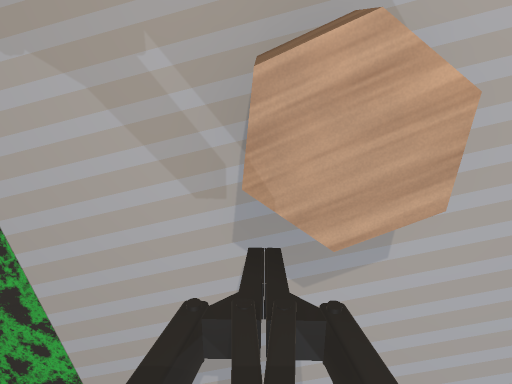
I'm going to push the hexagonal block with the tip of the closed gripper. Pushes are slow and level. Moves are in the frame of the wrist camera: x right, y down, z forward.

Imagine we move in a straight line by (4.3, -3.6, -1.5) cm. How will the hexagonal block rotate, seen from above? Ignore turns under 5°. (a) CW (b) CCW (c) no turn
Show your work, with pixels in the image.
The push goes from (264, 264) to (384, 172).
In the image, it goes mostly right.
The center of mass is at (344, 128).
The push's line passes below the center of mass.
Pushing right, below the center of mass, turns it counterclockwise.
Answer: b

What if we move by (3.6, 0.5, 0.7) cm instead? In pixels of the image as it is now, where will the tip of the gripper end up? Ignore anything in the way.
(351, 274)

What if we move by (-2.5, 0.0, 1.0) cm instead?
(202, 260)

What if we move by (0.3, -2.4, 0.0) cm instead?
(270, 202)
